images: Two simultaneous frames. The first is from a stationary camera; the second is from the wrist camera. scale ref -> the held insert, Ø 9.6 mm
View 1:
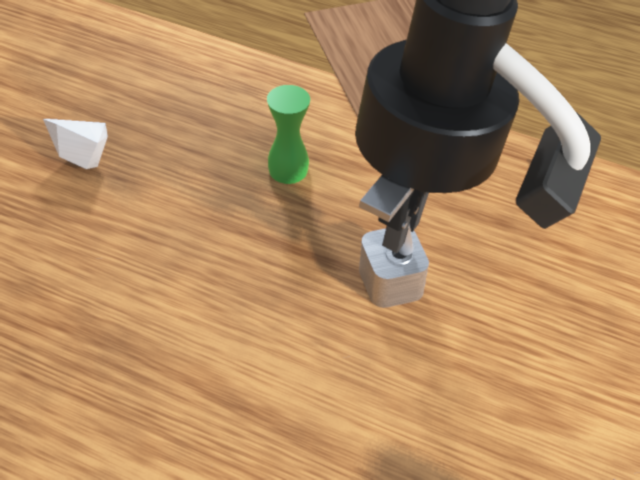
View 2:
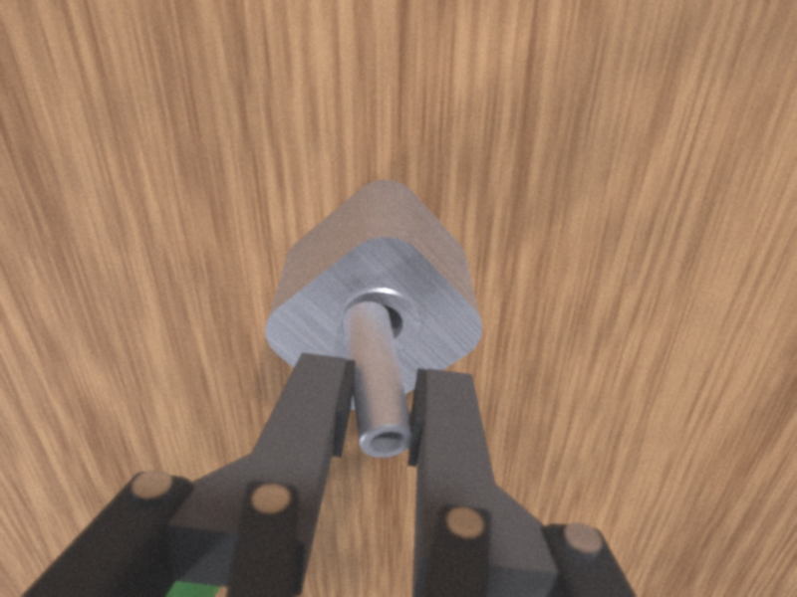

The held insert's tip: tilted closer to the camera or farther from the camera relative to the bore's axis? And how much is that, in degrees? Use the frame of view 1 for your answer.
6° farther
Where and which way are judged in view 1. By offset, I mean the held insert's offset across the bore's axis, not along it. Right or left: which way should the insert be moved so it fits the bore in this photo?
left
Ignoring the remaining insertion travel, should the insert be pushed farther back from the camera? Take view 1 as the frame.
No.
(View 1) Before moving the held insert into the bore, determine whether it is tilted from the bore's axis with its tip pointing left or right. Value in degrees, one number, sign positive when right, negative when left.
+11
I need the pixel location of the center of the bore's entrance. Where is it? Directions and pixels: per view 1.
(399, 253)
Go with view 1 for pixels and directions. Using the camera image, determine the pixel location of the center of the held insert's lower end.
(406, 249)
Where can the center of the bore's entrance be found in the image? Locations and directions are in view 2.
(379, 324)
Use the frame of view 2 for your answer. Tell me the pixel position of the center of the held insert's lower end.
(366, 318)
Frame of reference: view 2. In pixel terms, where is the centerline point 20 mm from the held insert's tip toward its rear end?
(379, 393)
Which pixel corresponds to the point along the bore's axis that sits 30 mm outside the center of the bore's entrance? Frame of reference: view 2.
(377, 425)
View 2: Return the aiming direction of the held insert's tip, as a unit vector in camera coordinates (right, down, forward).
[-0.16, -0.66, 0.73]
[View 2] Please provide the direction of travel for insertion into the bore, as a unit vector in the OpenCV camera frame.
[-0.02, -0.55, 0.84]
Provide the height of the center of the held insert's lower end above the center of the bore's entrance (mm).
2.4
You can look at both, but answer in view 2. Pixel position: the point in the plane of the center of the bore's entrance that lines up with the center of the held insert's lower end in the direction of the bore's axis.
(366, 312)
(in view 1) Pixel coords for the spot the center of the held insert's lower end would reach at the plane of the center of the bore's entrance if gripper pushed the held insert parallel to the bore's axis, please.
(405, 251)
